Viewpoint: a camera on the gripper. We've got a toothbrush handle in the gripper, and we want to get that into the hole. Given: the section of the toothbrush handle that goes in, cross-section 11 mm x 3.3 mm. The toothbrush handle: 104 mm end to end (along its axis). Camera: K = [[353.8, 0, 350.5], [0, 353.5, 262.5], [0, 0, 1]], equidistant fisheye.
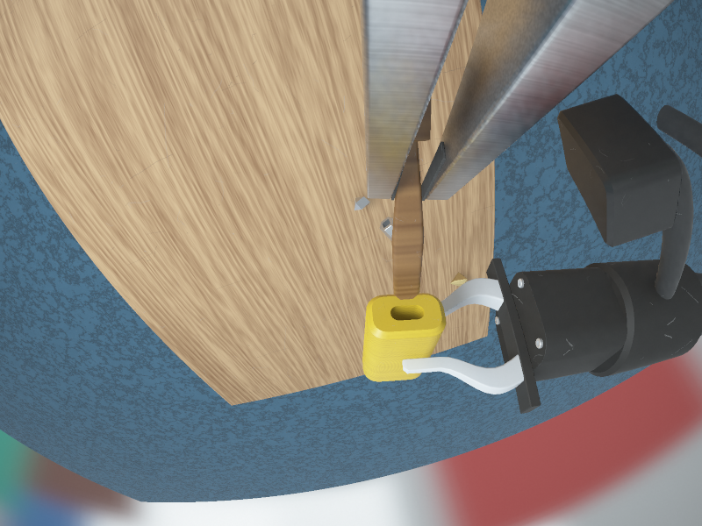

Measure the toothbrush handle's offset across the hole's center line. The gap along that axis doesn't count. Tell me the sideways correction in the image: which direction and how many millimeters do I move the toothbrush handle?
Right, 2.1 mm

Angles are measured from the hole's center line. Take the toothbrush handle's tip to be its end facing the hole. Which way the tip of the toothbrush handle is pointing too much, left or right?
It points too much to the right.

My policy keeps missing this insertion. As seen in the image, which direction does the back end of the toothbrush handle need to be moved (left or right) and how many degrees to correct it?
Right, 6 degrees

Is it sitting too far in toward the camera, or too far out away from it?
Too far out away from it

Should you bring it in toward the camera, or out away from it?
In toward the camera

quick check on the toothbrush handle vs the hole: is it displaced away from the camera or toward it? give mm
away from the camera, 4.4 mm

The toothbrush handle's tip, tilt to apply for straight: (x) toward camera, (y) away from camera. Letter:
x

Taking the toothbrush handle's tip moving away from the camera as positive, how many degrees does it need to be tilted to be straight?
-2°

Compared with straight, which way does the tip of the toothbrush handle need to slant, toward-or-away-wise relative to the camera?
Toward the camera
